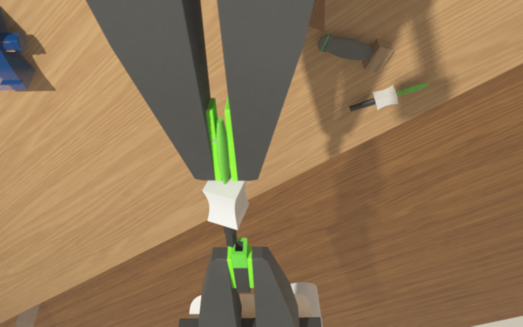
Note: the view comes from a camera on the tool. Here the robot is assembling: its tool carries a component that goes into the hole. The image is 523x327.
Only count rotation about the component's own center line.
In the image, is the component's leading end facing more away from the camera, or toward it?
away
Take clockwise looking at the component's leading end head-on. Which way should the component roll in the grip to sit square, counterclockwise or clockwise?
clockwise
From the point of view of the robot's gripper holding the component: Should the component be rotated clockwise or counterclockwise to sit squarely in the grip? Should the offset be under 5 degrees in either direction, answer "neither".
counterclockwise
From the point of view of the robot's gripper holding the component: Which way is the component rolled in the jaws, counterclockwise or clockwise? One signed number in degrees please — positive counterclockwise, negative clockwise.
-17.3
